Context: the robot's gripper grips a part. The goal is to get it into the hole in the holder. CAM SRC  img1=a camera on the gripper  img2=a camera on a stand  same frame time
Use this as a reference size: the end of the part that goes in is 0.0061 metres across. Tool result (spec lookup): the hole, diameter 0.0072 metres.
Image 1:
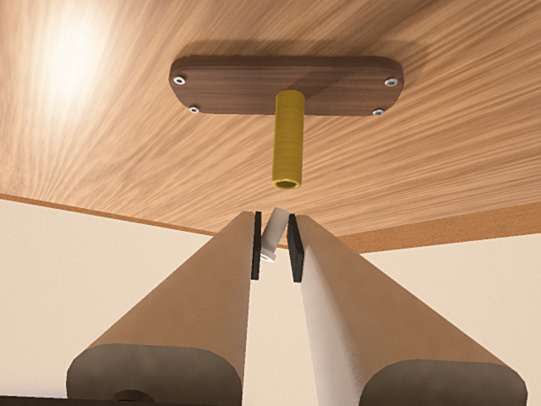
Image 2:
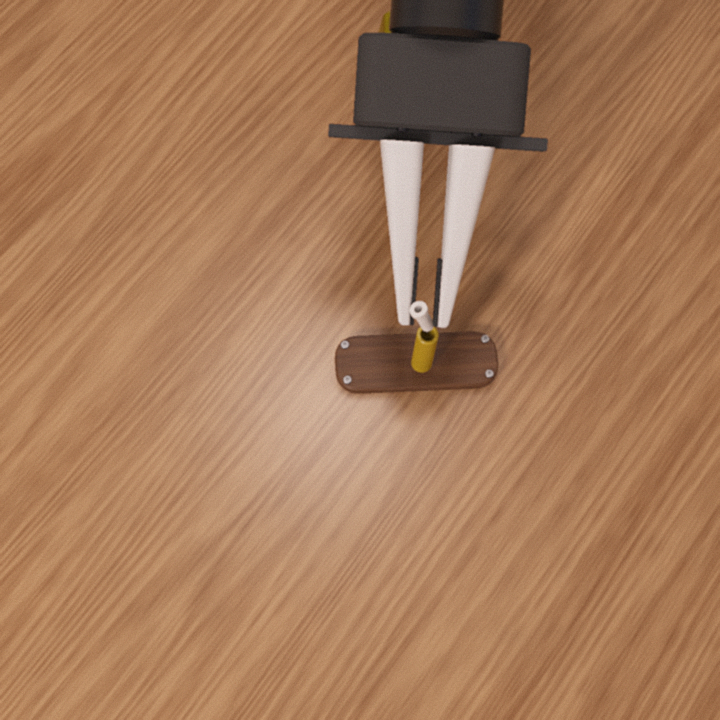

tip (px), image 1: [282, 211]
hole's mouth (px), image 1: [286, 185]
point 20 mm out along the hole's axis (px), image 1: [283, 242]
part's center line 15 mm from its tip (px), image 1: [264, 252]
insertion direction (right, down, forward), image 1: [0.05, -0.96, 0.28]
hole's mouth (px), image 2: [427, 334]
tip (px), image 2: [427, 325]
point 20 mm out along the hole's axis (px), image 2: [431, 315]
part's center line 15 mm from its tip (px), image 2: [419, 310]
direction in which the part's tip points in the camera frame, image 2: [0.31, 0.43, 0.84]
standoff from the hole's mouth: 0.95 cm
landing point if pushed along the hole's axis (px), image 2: [425, 334]
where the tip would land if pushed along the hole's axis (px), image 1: [283, 185]
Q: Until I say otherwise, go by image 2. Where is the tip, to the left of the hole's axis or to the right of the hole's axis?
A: left
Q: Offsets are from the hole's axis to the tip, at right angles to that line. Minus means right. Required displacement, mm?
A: -0.9 mm
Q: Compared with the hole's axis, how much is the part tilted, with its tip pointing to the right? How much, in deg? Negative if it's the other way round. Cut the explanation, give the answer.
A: 21
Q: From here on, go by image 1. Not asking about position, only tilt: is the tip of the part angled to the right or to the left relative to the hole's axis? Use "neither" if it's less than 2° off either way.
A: right
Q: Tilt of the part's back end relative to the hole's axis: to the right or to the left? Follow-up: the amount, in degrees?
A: left, 21°
